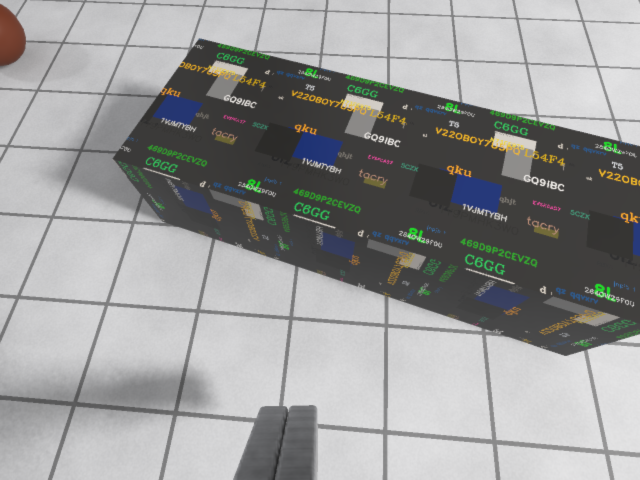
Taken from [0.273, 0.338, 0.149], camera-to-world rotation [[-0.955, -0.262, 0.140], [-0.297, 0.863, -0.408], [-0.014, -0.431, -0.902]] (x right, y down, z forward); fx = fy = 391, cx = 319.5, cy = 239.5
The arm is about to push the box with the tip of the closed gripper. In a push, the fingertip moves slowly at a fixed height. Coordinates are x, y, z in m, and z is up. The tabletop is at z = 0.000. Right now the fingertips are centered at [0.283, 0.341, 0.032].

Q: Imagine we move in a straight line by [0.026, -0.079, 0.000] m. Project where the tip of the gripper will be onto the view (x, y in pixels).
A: [294, 170]

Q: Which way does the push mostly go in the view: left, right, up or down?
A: up

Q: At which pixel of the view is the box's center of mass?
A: [374, 190]

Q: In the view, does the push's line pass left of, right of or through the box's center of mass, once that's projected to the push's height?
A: Left of it

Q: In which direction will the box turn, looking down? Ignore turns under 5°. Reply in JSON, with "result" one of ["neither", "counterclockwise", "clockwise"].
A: {"result": "clockwise"}
